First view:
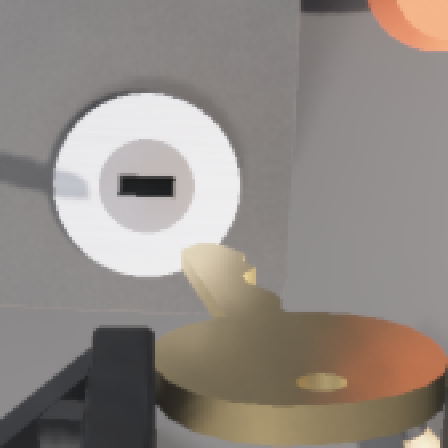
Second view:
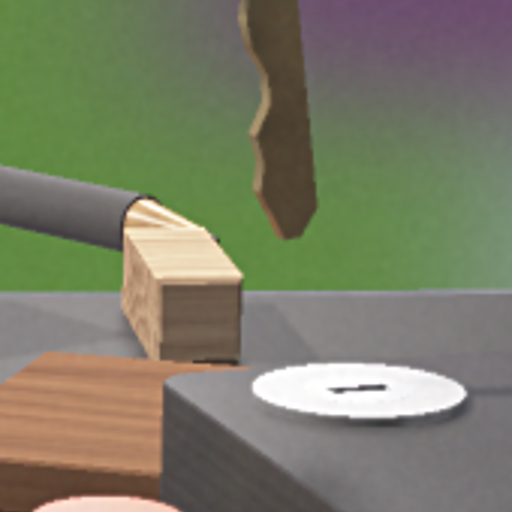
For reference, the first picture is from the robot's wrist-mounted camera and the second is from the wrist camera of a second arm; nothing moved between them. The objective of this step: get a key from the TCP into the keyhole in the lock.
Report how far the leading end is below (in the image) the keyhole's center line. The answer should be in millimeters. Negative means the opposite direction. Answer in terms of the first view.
4.9

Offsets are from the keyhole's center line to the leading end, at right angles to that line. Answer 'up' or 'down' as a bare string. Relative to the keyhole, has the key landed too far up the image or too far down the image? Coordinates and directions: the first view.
down

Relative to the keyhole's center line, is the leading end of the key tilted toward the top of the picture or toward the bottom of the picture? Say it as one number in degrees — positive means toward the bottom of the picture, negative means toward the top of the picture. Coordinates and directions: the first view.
0

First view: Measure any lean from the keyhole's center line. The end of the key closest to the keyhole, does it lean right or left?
It leans left.

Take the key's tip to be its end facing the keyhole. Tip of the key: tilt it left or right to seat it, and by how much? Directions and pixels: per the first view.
Right by 9°
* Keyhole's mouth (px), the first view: x=146, y=186
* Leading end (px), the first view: x=206, y=252
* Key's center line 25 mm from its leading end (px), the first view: x=249, y=308
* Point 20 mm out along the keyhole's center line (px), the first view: x=141, y=216
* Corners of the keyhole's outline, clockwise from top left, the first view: x=118, y=174, x=175, y=176, x=174, y=198, x=117, y=195
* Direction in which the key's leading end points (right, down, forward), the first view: [-0.17, -0.07, 0.98]
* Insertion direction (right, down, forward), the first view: [-0.01, -0.07, 1.00]
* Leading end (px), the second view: x=289, y=237
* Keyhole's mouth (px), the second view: x=358, y=389
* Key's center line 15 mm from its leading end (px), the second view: x=276, y=110
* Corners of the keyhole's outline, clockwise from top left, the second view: x=323, y=388, x=383, y=384, x=393, y=389, x=333, y=394
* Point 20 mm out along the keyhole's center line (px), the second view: x=367, y=222
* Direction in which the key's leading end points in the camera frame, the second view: [0.15, 0.91, 0.39]
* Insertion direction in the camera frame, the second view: [0.01, 0.93, 0.35]
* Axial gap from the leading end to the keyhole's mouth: 17.8 mm
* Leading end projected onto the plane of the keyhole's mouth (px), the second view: x=282, y=384
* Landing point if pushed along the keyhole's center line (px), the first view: x=203, y=221
